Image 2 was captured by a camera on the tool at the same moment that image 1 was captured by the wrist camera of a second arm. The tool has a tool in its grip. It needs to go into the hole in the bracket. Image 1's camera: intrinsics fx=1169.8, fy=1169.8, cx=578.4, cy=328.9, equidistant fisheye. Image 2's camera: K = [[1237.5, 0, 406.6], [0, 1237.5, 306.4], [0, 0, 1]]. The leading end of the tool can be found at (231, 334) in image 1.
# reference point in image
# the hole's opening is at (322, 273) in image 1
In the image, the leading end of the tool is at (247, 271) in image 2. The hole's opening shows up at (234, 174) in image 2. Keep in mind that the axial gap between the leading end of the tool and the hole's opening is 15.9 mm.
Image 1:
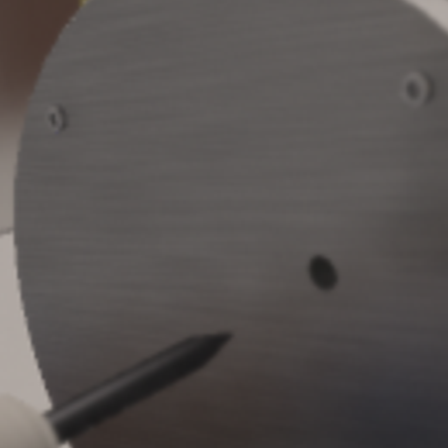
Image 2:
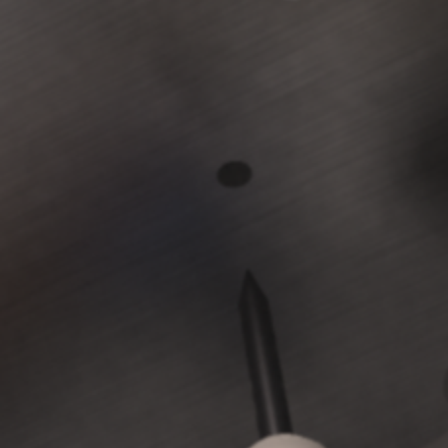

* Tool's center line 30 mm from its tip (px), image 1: (32, 439)
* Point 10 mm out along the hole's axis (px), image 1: (269, 300)
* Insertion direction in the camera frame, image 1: [0.49, -0.36, 0.80]
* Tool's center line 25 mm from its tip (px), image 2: (274, 424)
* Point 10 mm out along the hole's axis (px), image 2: (243, 224)
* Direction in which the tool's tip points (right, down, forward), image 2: [-0.21, -0.72, 0.66]
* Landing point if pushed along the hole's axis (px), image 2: (233, 189)
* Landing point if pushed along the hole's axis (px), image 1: (318, 289)
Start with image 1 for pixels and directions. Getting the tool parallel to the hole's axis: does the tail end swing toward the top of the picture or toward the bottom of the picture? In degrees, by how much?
0 deg
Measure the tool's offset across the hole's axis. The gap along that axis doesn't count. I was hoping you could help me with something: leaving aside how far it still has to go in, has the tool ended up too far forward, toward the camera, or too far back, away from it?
back
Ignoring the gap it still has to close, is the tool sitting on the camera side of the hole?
No
